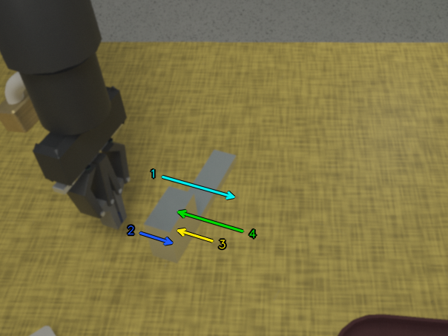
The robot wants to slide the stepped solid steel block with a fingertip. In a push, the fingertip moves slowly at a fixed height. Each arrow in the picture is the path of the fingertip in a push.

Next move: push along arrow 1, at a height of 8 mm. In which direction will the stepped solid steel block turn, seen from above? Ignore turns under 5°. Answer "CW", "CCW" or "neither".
CW

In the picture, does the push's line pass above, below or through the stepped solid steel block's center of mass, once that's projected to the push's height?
Above it

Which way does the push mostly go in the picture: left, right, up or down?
right
